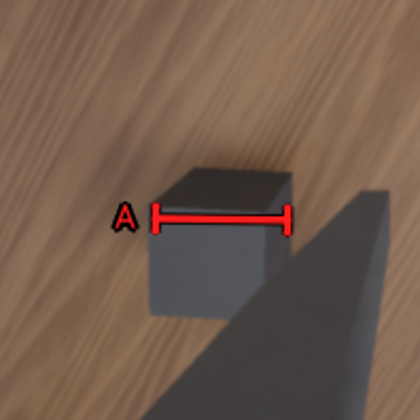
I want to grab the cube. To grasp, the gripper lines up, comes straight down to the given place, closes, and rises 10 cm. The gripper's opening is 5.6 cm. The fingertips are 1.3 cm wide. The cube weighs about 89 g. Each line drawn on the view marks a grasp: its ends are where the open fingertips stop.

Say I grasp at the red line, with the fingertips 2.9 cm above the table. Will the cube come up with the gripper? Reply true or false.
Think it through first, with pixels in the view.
Open fingertips: (155, 218) and (287, 220)
Way in: clear.
The fingers overlap it by 1.8 cm from their tips.
Width at the pads: 4.6 cm
Once gripped, the pads press on it head-on.
Weight: about 89 g
Center of mass: (226, 238), 1.1 cm horizontally from the middle of where it's gripped
The pads can hold that.
Answer: true
